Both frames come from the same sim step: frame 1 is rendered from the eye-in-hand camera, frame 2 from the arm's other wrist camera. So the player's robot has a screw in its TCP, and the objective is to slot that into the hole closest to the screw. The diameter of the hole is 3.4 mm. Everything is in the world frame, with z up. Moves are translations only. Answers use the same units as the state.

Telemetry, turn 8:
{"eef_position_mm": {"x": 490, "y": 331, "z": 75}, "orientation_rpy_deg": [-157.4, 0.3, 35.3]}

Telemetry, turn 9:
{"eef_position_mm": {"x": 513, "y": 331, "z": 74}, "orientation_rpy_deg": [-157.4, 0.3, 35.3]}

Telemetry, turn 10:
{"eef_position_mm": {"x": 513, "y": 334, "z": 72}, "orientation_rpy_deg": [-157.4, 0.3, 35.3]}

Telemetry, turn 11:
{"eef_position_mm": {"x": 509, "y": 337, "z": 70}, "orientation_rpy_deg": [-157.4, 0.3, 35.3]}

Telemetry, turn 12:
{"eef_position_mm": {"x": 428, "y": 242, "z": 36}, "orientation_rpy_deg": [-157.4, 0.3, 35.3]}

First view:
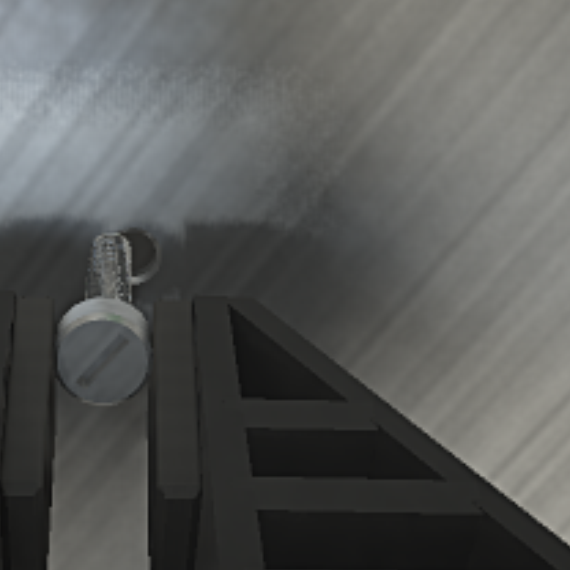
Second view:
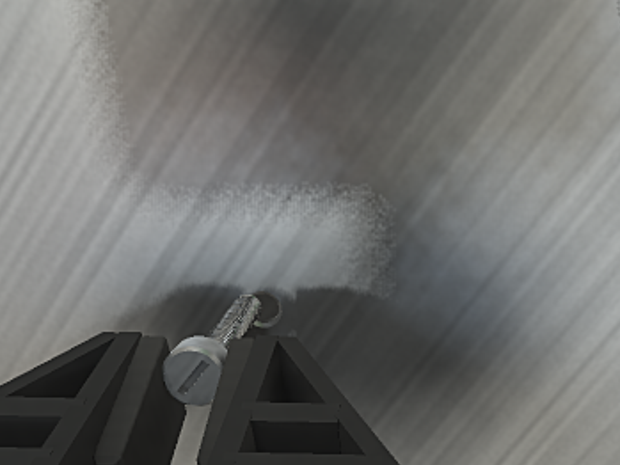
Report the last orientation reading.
[-157.4, 0.3, 35.3]

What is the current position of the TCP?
{"x": 428, "y": 242, "z": 36}

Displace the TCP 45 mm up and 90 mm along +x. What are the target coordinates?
{"x": 518, "y": 242, "z": 81}
